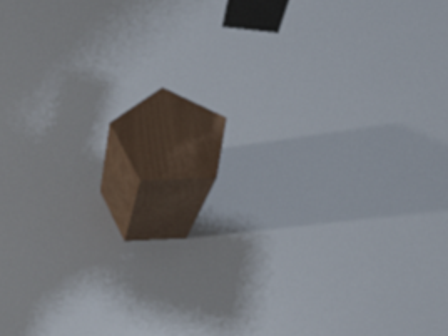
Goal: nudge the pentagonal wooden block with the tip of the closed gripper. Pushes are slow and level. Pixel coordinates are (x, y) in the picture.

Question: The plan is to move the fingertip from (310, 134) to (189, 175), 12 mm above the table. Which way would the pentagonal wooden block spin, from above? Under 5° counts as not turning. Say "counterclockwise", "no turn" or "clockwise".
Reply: no turn

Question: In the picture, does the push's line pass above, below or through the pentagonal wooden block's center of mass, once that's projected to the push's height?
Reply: Through it

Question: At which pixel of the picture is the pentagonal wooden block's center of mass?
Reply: (159, 172)

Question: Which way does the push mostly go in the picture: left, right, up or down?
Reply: left
